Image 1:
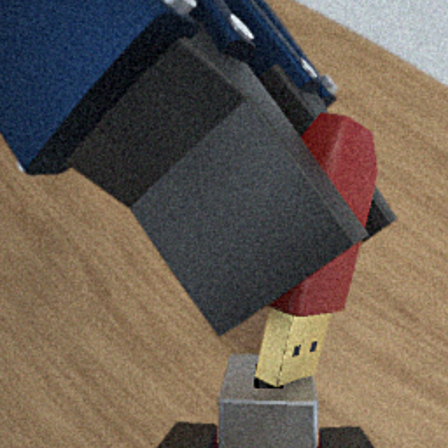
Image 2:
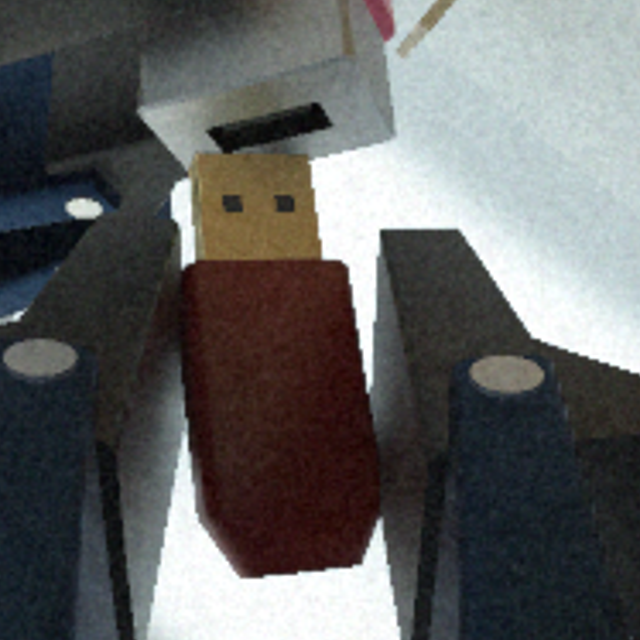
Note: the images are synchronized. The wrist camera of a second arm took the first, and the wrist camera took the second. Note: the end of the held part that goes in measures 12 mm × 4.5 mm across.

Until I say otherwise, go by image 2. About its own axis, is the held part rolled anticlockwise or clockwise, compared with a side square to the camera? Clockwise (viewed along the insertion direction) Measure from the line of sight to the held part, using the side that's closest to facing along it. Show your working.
Across its tip, its midline runs from (191, 159) to (304, 161)
Square to the camera, that would run from (190, 165) to (306, 155)
So it's rolled about 15° clockwise
=> clockwise
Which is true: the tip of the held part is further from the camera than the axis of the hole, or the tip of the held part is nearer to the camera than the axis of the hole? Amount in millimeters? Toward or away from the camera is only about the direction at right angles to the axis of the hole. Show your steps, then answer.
Image 2: tip at (248, 160), hole at (269, 128)
Image 1: tip at (286, 376), hole at (268, 375)
Let g be the gap along the axis, d the offset away from image 2's camera, and s the offset to the right in image 2
s ≈ -2.2 mm
In image 2 it looks 3.3 mm out along the axis: 0.82 g + 0.58 d + 0.01 s = 3.3
In image 1 it looks 2.8 mm across the axis (right is positive): 0.92 d + 0.38 s = 2.8
Solving: g = 1.3 mm, d = 4.0 mm
=> 4.0 mm further
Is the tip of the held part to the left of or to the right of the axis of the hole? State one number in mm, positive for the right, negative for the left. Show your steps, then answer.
Tip at (248, 160), hole at (269, 128)
Gap along the axis ≈ 1.3 mm
Pushed straight in, it lands at (248, 150)
Its miss has a component of 21.5 px to the left
Scale that way ≈ 9.77 px/mm
Offset = 21.5 / 9.77 = 2.2 mm
=> -2.2
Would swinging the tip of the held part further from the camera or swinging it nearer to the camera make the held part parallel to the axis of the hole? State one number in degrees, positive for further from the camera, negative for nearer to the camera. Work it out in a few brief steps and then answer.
If it were straight, the held part would be seen about 57° from end-on
It's seen about 67° from end-on
Its back end leans 67 - 57 = 10° further from the camera, so its tip points nearer to the camera
=> +10
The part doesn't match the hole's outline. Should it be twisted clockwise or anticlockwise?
anticlockwise
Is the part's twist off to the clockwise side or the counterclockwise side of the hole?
clockwise
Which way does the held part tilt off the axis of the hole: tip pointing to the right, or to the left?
left
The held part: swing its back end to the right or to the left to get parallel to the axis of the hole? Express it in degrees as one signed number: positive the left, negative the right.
+4
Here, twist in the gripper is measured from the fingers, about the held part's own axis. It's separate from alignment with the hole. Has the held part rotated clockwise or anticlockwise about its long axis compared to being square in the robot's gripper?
clockwise
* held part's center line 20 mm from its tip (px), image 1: (314, 258)
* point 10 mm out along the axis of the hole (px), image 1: (269, 319)
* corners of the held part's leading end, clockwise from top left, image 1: (253, 376), (294, 365), (315, 374), (276, 388)
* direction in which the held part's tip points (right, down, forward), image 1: [-0.24, 0.97, 0.04]
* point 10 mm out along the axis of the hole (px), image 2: (272, 213)
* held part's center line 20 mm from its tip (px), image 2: (269, 348)
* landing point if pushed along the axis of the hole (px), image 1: (285, 383)
